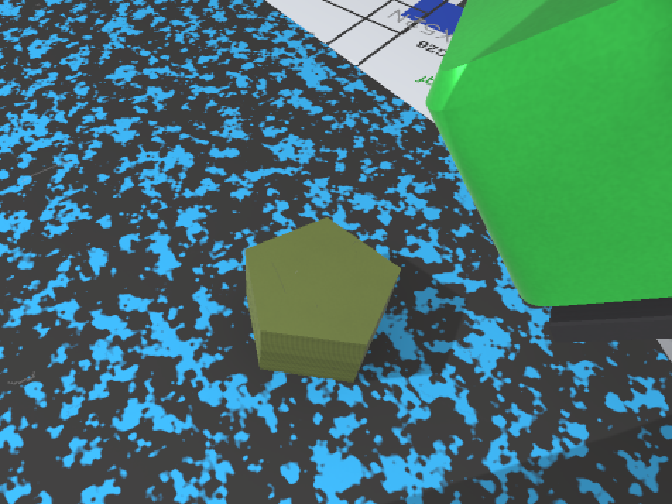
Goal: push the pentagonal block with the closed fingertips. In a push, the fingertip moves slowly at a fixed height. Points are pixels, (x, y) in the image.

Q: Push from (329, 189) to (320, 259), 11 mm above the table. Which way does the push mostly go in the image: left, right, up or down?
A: down

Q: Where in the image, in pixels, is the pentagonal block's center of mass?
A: (316, 301)

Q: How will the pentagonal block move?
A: It slides along with almost no turn.
